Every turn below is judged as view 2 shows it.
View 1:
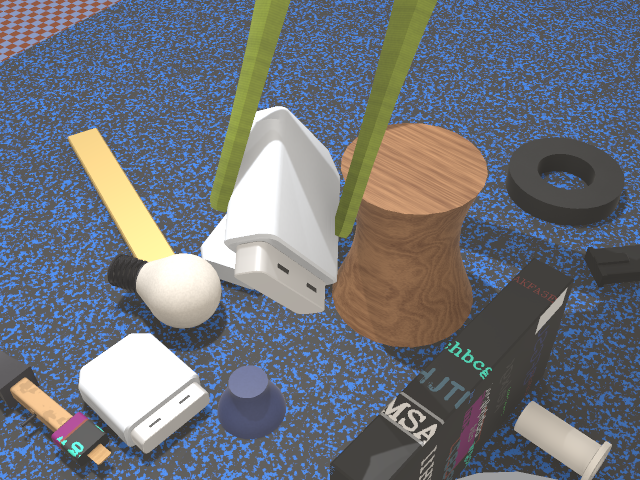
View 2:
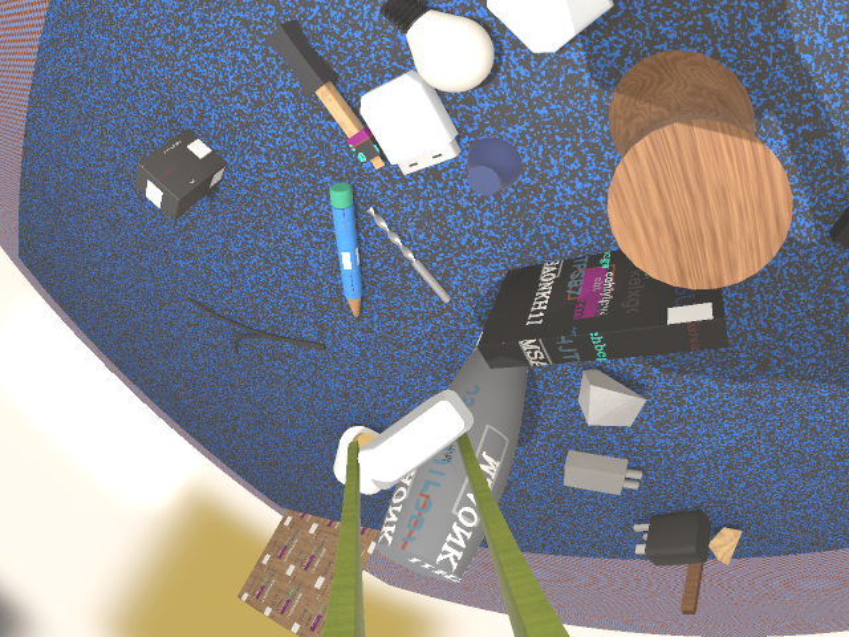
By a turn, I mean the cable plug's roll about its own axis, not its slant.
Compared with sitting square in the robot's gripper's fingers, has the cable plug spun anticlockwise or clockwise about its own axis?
anticlockwise
